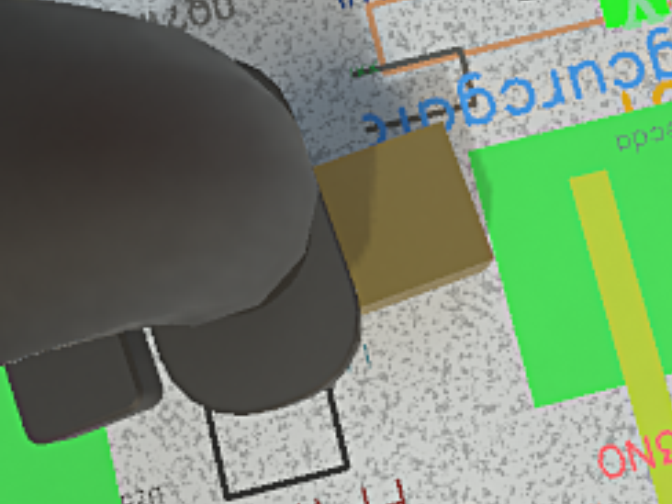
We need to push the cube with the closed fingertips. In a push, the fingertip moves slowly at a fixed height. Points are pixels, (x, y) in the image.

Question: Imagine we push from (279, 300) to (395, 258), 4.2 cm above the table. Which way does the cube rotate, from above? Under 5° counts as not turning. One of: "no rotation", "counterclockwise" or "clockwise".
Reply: counterclockwise
